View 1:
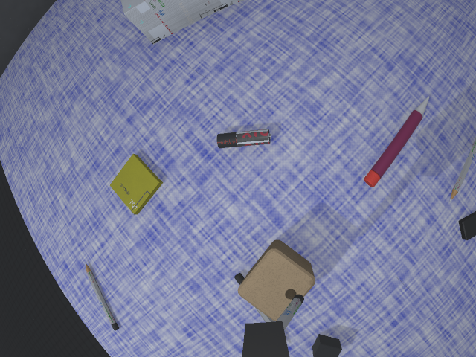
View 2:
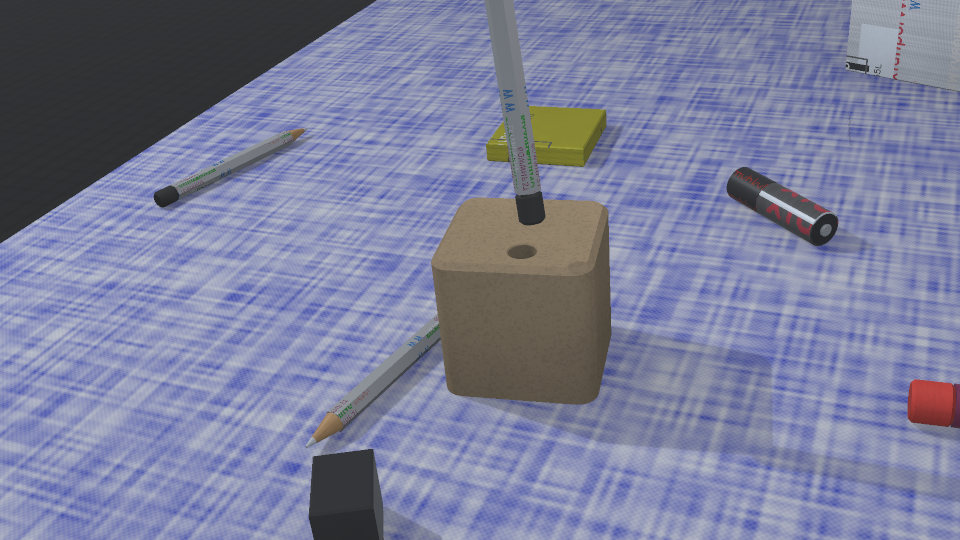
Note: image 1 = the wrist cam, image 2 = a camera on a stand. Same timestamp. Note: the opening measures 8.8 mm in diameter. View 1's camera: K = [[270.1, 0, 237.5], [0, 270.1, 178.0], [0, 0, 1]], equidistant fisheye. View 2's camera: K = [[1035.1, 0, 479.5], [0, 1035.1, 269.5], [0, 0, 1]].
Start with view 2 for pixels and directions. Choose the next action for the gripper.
Tilt the held pencil's rear end 5° right and 13° towards the camera, pivoting on its leading end. Move the held pencil 4 mm left and 5 mm away from the camera. Then guide it straight in.
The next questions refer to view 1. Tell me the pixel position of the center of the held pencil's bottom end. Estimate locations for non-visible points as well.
(299, 298)
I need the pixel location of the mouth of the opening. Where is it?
(290, 294)
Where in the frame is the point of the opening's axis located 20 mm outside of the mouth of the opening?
(290, 303)
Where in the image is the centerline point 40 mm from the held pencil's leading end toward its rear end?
(284, 319)
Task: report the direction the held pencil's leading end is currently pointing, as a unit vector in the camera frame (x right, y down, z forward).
[0.42, 0.09, 0.90]
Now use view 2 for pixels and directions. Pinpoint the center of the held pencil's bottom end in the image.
(532, 222)
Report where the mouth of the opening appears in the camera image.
(522, 251)
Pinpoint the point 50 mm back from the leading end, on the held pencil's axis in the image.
(506, 50)
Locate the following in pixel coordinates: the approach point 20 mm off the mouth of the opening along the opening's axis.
(517, 192)
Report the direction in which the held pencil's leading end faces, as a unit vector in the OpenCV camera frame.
[0.16, 0.94, 0.30]
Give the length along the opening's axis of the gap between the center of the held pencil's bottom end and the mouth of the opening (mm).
12 mm
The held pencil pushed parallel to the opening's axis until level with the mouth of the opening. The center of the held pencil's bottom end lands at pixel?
(535, 259)
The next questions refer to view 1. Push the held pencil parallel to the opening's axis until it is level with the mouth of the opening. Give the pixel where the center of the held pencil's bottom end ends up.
(298, 293)
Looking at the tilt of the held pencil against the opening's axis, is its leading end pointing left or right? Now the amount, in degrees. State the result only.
Right, 13°
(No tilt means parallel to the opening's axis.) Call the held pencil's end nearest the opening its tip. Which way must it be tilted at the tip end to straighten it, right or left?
left
